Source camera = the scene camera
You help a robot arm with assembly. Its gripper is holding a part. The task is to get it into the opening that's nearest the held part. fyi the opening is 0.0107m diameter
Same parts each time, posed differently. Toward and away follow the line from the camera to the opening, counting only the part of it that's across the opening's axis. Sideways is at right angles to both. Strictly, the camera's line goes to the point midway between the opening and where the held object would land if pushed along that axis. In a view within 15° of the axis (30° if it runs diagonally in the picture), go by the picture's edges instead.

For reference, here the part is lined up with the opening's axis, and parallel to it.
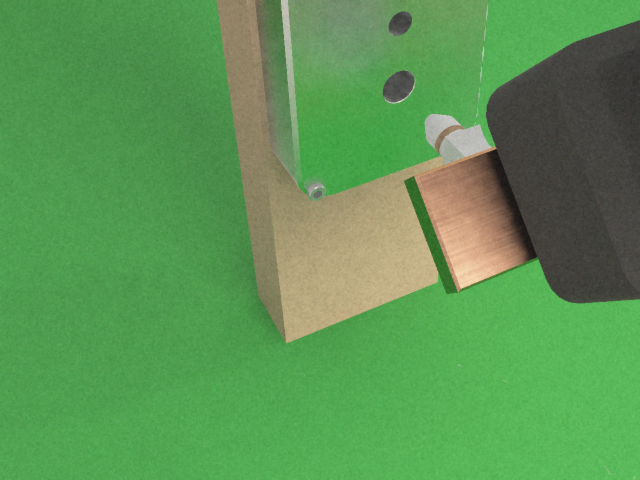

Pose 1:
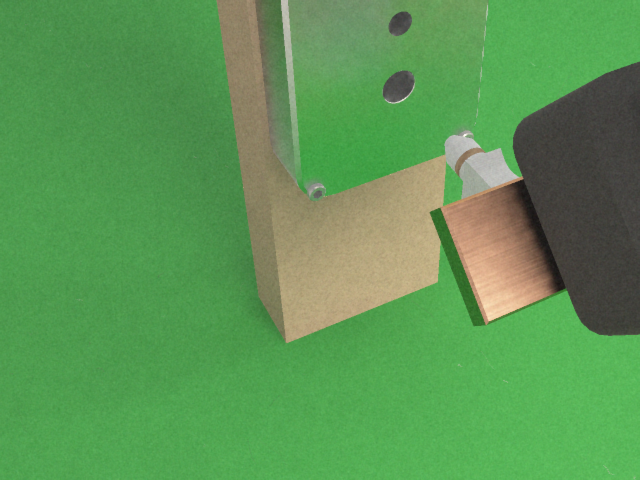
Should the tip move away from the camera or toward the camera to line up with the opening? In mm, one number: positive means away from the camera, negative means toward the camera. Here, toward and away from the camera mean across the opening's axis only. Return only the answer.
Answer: -4.0

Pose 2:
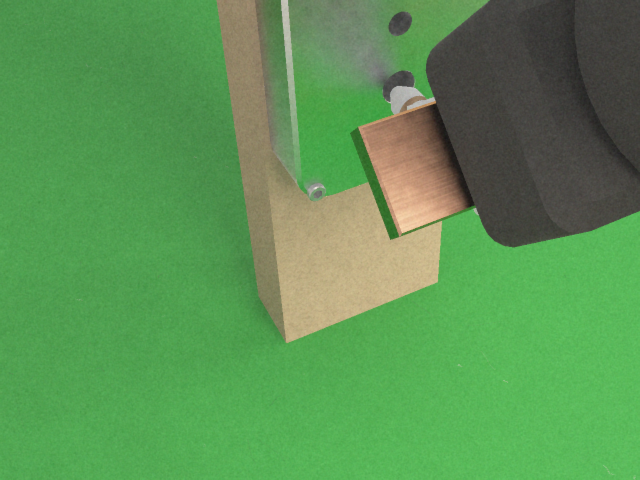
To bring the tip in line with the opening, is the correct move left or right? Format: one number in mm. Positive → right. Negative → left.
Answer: 1.6
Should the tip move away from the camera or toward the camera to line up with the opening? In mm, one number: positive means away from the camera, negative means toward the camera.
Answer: 2.0

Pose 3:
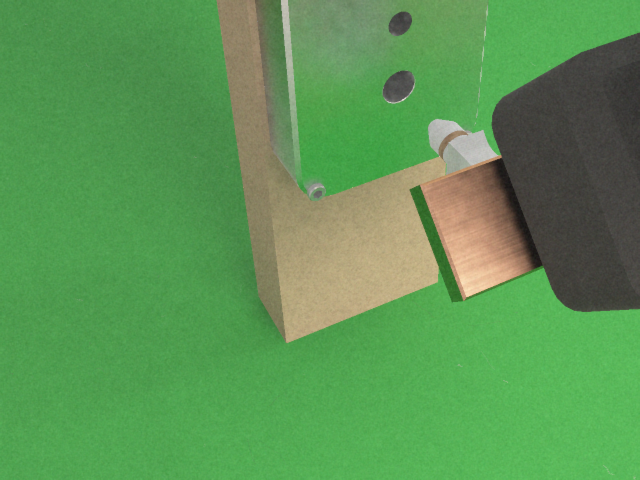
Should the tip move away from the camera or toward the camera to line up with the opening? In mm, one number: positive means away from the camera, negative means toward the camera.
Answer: -1.5

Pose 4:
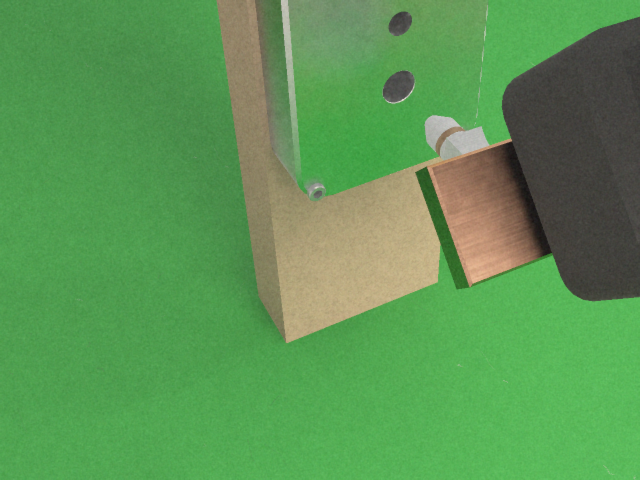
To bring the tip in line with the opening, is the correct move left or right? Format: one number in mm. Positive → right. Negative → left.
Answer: 0.3
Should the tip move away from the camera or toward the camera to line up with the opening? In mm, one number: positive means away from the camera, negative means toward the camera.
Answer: 2.4

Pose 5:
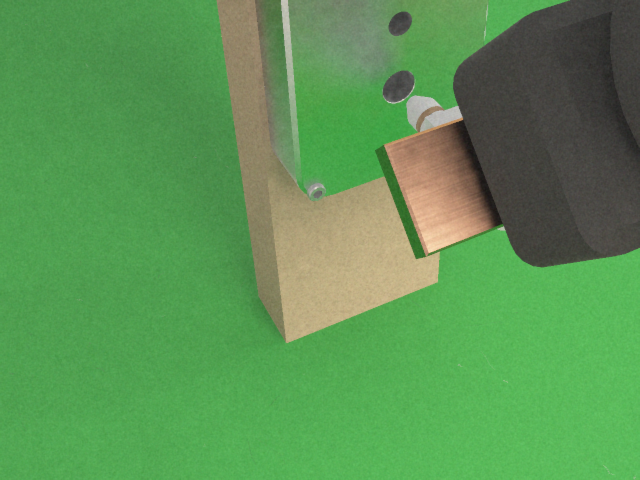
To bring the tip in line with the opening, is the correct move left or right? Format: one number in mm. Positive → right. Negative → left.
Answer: 0.1
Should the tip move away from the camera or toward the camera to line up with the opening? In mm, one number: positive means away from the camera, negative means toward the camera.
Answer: 0.4

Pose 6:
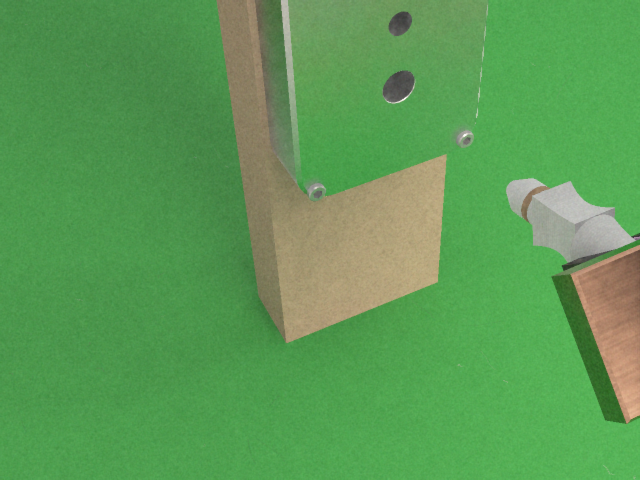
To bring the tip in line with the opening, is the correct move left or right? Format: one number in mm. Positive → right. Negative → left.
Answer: -2.9
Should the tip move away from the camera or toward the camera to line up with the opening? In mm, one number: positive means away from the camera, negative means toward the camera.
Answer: 2.5
